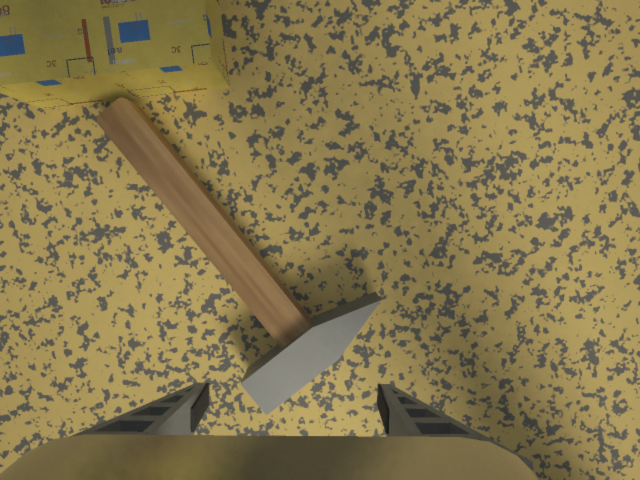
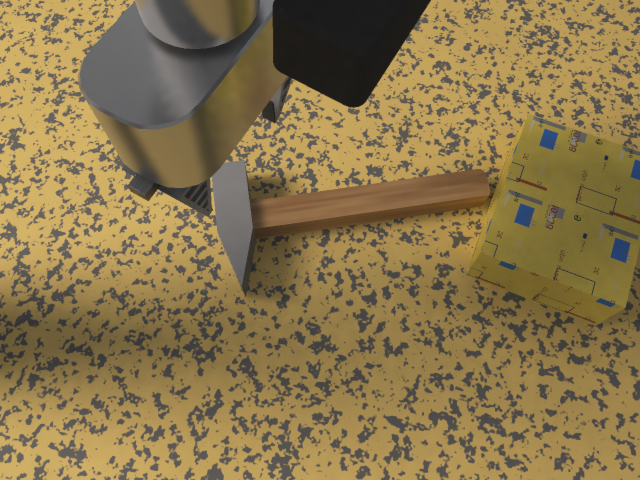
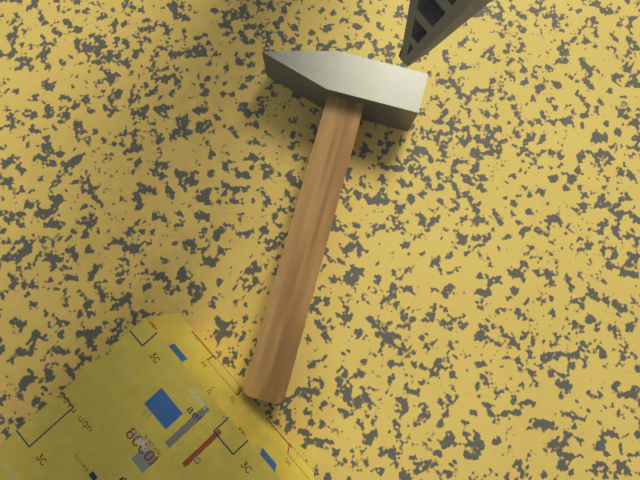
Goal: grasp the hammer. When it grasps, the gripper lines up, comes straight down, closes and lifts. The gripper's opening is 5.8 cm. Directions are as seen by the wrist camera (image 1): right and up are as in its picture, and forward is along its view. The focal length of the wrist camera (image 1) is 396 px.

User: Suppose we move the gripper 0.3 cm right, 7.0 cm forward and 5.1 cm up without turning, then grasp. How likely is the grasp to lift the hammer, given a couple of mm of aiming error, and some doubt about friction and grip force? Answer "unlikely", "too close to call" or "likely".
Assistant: unlikely
